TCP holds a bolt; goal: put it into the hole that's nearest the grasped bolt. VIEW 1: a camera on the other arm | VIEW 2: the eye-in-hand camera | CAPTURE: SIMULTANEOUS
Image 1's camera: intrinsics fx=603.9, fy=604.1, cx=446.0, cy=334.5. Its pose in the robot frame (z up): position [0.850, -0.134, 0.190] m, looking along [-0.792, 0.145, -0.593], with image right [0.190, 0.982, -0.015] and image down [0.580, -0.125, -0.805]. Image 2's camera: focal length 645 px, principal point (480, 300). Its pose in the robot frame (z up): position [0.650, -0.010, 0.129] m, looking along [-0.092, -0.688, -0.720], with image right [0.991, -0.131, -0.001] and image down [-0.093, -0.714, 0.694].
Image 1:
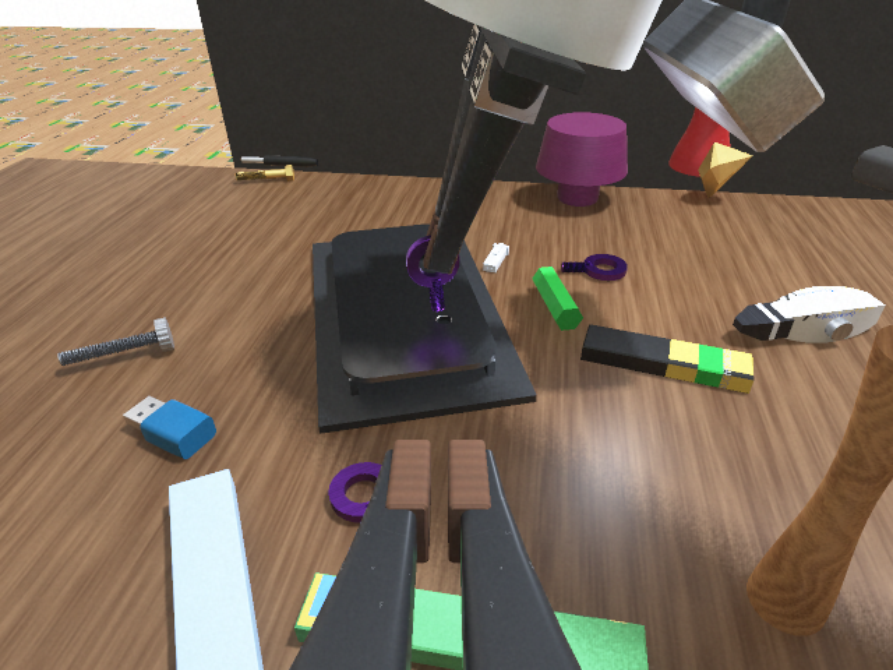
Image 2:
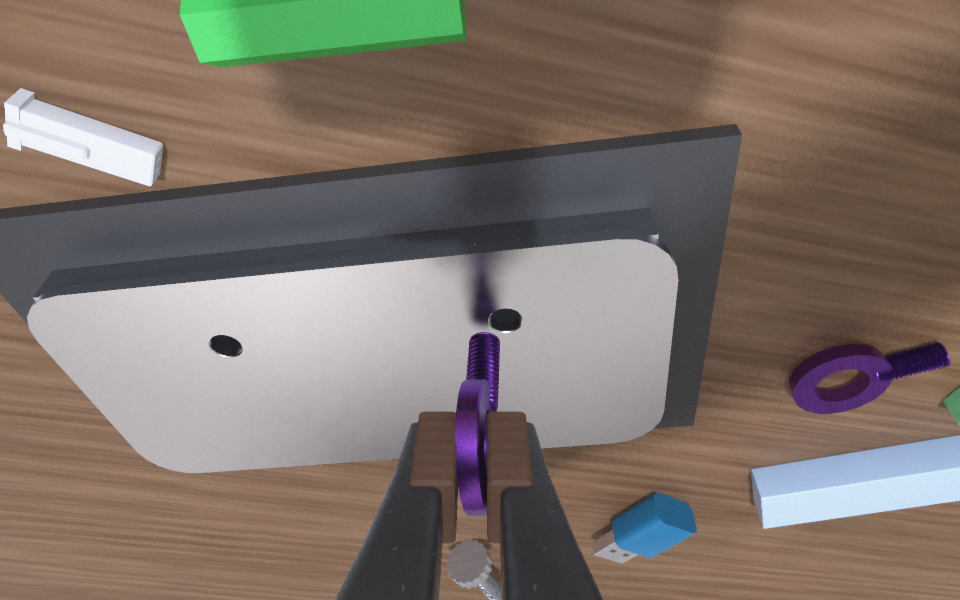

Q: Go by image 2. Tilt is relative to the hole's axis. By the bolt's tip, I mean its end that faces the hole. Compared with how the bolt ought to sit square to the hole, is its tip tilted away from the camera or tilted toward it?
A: Toward it
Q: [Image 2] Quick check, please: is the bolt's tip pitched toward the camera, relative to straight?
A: Yes
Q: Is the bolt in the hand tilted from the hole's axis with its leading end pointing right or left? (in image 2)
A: Right
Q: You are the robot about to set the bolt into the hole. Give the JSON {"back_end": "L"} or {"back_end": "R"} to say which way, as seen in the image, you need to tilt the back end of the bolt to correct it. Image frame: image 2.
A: {"back_end": "R"}
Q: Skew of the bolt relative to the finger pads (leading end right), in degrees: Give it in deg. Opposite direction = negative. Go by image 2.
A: 3
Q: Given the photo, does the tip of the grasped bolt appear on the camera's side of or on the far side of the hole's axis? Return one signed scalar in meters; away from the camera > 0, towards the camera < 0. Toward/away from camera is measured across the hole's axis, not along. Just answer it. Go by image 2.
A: 0.0020
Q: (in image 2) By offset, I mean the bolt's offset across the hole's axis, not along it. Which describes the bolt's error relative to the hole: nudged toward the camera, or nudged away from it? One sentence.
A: It's nudged away from the camera.
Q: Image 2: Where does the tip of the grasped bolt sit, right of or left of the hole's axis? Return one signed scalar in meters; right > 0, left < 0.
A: -0.0040
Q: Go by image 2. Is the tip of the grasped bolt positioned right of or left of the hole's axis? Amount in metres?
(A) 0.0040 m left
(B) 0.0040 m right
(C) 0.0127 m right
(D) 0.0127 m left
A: A
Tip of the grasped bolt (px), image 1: (438, 308)
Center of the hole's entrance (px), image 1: (443, 319)
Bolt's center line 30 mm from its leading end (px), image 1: (430, 243)
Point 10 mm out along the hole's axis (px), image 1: (443, 299)
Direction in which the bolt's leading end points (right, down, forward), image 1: [0.09, 0.83, 0.55]
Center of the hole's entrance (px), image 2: (505, 320)
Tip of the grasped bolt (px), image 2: (484, 341)
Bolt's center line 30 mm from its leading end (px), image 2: (476, 491)
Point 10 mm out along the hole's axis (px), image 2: (507, 361)
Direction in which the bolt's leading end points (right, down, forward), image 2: [0.05, -0.74, 0.67]
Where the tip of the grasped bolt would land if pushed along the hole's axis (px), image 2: (484, 328)
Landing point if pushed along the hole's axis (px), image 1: (438, 314)
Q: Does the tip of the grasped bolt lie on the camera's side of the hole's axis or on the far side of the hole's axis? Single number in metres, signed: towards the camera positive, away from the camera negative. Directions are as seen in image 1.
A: -0.0039
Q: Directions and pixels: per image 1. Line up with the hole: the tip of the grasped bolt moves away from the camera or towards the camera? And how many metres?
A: Towards, 0.0039 m
